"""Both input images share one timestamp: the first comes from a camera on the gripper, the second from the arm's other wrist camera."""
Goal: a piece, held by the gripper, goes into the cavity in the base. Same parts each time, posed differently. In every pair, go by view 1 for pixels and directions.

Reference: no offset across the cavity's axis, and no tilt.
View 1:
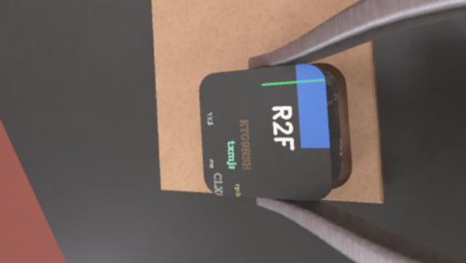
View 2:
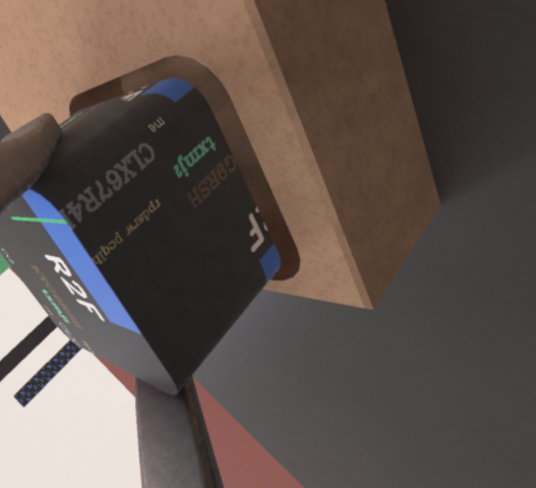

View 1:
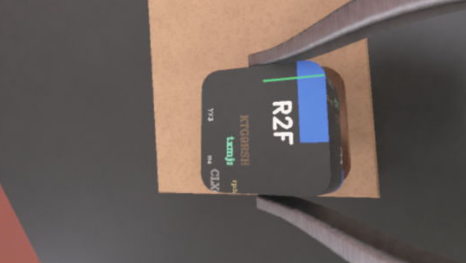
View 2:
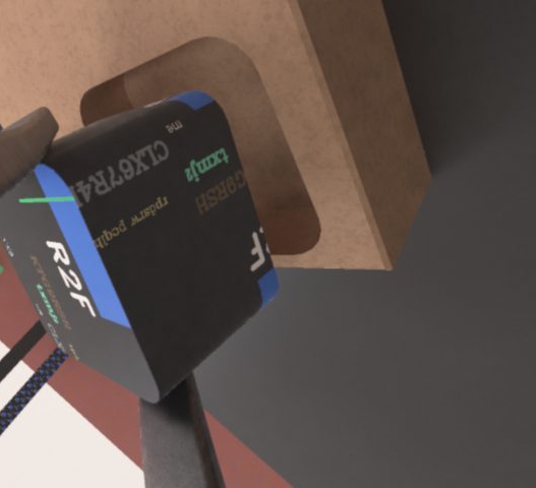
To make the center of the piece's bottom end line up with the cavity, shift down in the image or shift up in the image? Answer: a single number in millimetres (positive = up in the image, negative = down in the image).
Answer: +4.1

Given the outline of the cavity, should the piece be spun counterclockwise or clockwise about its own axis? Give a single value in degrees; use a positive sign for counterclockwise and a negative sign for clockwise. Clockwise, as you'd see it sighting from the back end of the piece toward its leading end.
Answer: 0

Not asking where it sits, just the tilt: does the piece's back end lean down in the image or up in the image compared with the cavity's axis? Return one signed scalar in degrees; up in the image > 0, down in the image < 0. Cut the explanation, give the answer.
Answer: +10

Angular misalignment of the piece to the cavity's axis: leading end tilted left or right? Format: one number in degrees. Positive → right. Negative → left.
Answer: +8
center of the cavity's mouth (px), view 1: (284,127)
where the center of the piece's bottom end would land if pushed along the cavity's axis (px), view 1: (285,135)
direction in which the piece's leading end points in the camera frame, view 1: [0.49, 0.19, 0.85]

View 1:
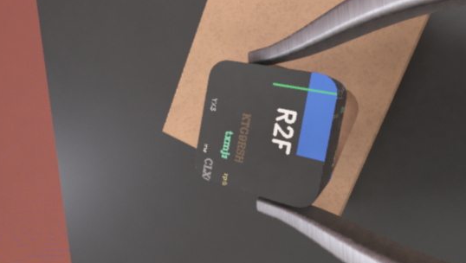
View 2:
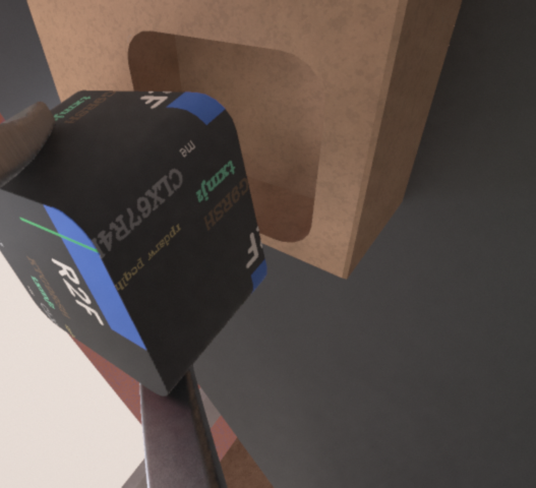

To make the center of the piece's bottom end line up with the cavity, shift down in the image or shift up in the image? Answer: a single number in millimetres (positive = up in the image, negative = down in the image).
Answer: -2.3

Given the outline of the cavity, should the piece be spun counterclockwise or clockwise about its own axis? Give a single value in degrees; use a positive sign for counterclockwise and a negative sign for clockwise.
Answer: -11

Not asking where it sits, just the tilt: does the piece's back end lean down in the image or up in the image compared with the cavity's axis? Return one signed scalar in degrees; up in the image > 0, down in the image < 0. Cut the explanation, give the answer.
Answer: 0

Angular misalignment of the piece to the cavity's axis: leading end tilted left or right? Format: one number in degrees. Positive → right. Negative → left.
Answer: 0
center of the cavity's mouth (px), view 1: (287,126)
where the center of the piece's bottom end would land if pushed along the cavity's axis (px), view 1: (293,122)
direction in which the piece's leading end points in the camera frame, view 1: [0.48, 0.02, 0.87]

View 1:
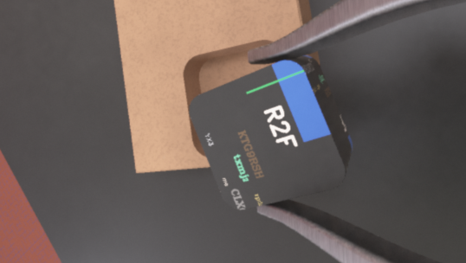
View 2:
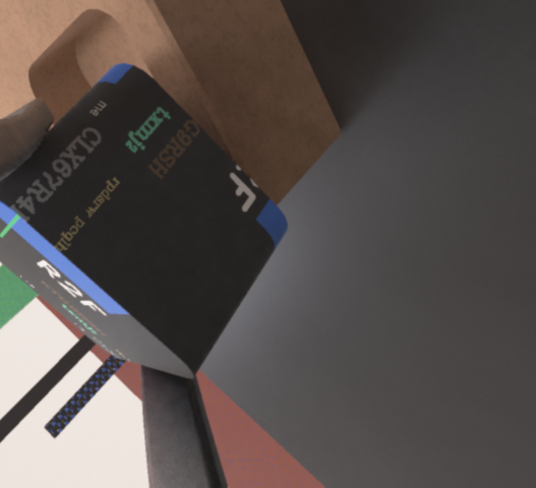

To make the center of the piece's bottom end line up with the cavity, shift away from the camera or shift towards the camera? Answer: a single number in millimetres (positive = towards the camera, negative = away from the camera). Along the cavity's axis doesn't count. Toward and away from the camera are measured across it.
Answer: -27.8

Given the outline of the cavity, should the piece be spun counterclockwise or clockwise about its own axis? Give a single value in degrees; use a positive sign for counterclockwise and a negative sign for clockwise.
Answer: -11

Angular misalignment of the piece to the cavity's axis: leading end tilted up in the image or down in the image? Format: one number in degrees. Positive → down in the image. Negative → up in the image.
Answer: -9
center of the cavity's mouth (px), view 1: (235,100)
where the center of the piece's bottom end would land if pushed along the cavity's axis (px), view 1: (287,119)
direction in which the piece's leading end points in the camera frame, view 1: [0.47, -0.14, 0.87]
